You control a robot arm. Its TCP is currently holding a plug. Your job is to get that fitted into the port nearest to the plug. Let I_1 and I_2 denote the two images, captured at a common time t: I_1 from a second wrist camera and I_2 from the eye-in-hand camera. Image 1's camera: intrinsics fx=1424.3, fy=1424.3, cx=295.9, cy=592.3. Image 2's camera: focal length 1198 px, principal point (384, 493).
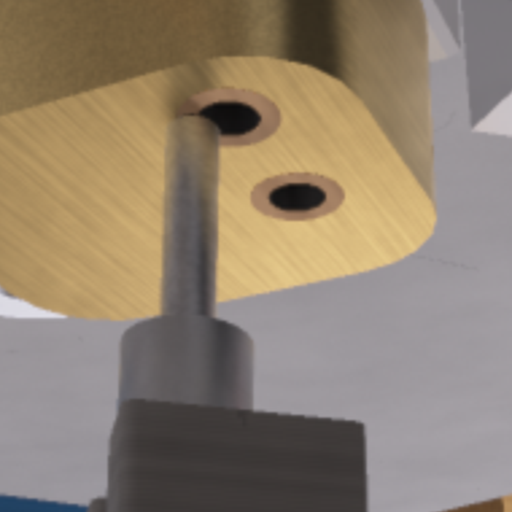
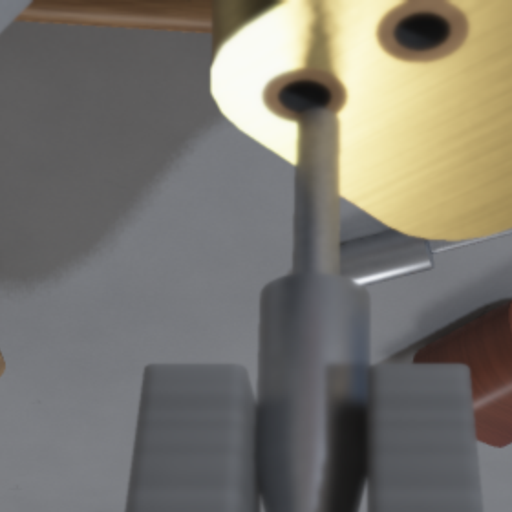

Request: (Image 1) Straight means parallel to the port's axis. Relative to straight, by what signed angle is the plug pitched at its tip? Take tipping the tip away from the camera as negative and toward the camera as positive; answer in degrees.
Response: -3°
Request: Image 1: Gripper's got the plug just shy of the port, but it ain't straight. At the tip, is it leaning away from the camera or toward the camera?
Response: Away
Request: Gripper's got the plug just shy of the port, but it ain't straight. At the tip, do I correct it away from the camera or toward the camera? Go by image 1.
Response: Toward
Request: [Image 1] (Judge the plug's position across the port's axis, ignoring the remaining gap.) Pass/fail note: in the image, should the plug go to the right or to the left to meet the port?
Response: To the right
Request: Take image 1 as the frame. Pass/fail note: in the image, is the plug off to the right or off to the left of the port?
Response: Off to the left
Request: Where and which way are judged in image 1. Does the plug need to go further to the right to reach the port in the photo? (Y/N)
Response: Y
